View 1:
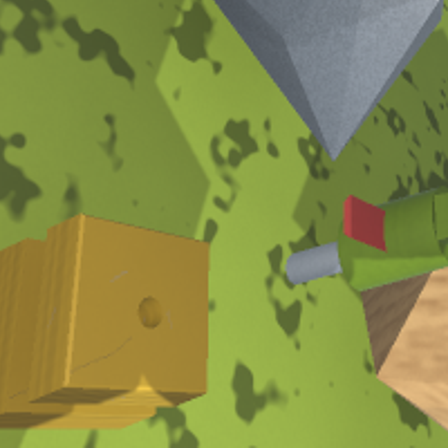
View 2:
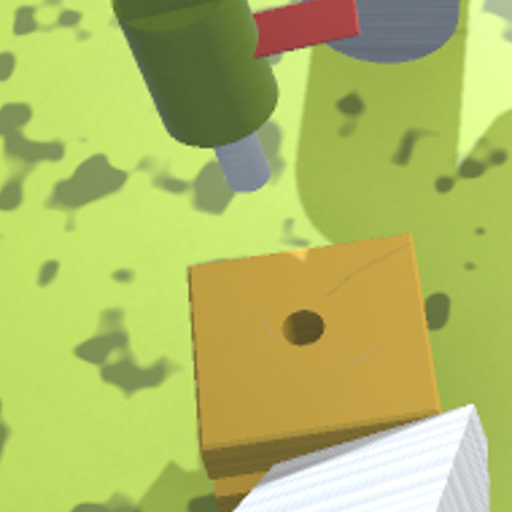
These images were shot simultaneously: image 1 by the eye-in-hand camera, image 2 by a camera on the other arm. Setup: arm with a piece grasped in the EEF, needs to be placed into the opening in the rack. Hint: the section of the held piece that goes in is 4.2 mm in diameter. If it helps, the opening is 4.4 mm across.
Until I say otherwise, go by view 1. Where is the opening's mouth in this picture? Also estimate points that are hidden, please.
(150, 312)
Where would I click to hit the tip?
(294, 269)
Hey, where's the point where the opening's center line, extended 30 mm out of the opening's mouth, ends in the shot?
(324, 237)
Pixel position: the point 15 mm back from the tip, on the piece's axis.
(391, 241)
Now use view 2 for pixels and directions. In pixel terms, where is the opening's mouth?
(303, 327)
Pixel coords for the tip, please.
(249, 176)
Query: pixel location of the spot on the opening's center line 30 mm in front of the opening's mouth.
(262, 141)
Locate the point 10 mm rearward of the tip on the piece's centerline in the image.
(219, 102)
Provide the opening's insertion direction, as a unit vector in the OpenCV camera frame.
[0.04, 0.59, 0.81]
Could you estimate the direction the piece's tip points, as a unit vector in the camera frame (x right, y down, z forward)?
[0.17, 0.63, 0.76]
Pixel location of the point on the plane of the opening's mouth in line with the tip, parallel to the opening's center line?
(282, 316)
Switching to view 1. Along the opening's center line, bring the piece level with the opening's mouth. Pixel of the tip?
(160, 326)
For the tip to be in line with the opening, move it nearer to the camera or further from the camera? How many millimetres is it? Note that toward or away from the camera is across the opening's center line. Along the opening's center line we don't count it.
1 mm nearer
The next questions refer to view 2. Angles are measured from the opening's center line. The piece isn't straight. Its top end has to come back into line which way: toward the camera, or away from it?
toward
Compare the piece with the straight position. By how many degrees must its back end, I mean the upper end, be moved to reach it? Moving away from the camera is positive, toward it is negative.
-5°
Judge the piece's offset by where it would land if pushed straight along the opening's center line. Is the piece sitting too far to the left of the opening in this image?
Yes
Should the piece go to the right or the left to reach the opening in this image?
The right
